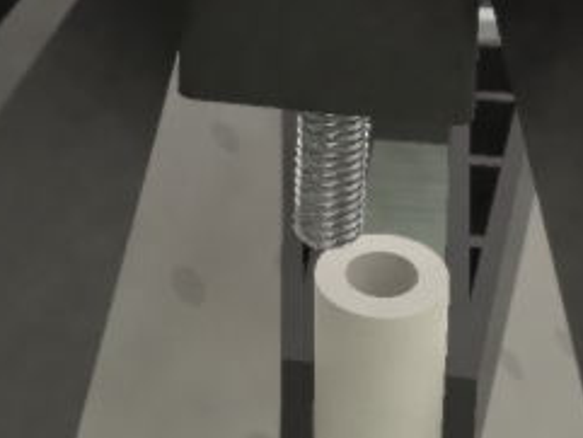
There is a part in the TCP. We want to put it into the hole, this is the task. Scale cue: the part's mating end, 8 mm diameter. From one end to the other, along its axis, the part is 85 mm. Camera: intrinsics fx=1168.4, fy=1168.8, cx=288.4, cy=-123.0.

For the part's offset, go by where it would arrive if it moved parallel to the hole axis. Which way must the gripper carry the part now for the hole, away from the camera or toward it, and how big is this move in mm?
Away from the camera, 8.3 mm.
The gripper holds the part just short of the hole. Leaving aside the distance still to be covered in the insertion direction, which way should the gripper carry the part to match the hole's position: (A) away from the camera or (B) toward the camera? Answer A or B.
A
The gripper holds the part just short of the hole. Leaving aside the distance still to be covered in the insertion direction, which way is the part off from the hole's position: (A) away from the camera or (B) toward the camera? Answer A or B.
B
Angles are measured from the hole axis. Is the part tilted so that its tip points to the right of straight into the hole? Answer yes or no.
no
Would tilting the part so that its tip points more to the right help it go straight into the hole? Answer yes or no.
yes
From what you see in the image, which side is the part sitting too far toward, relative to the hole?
The left
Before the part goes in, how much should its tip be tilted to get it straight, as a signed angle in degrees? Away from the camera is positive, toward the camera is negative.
-2°
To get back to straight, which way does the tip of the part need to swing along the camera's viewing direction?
Toward the camera
